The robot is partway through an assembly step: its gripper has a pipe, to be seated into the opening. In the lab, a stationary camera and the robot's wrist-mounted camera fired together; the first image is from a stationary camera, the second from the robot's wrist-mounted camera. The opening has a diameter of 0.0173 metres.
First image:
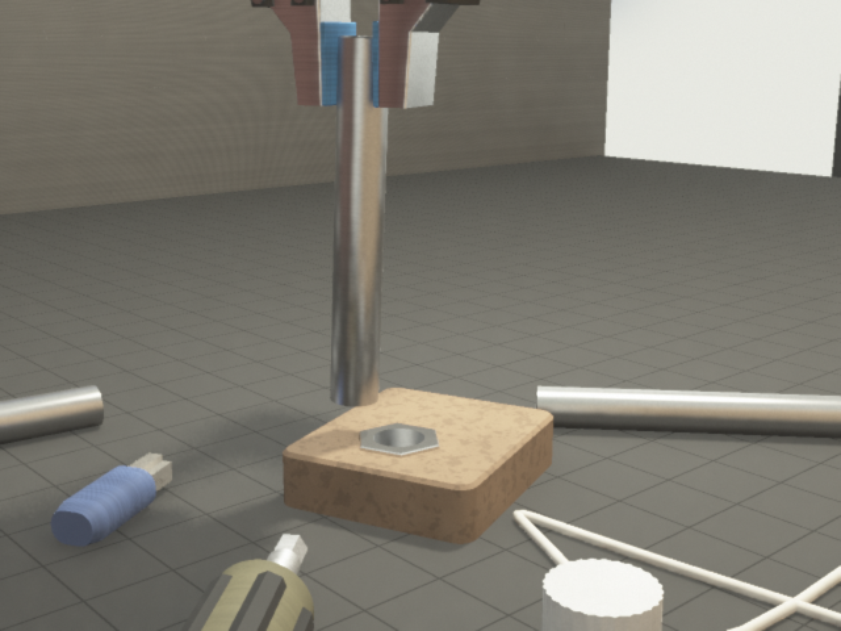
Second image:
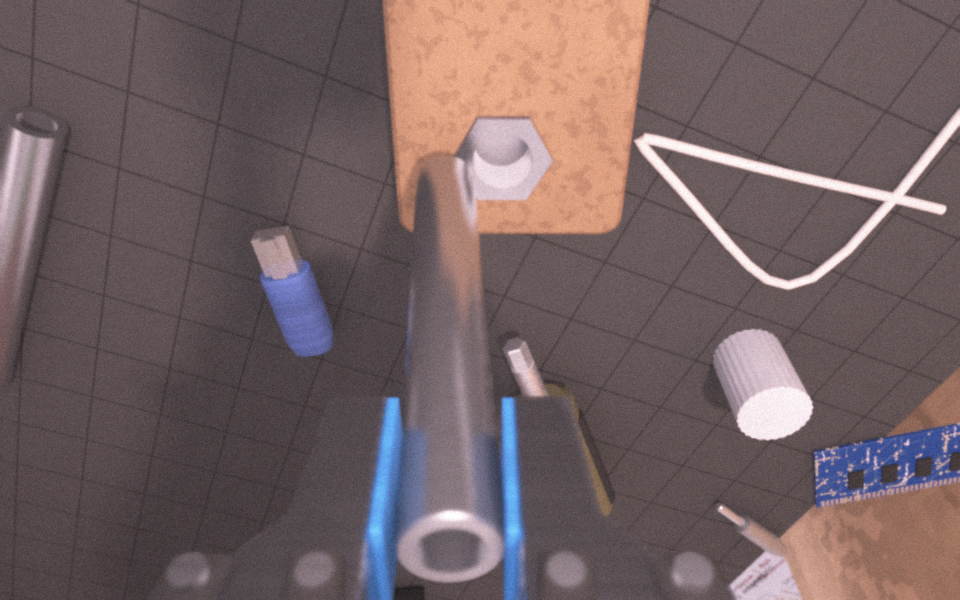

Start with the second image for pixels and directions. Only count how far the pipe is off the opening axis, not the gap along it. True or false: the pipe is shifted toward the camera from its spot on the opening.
False
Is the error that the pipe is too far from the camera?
Yes
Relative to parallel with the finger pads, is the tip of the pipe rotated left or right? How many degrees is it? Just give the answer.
3° left
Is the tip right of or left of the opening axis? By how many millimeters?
16.2 mm left
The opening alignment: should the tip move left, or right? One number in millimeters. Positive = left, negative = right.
-16.2
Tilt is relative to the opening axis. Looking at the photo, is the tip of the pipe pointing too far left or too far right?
It's pointing too far left.
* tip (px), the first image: [354, 398]
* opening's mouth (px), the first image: [398, 437]
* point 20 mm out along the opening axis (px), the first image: [398, 379]
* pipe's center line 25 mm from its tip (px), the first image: [356, 326]
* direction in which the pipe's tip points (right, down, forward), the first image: [-0.04, 0.97, 0.26]
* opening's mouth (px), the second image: [502, 161]
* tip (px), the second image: [445, 182]
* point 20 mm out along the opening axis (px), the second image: [504, 192]
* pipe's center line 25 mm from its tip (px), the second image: [445, 227]
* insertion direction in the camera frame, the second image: [0.00, -0.58, 0.81]
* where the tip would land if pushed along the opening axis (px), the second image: [446, 164]
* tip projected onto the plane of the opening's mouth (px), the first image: [354, 430]
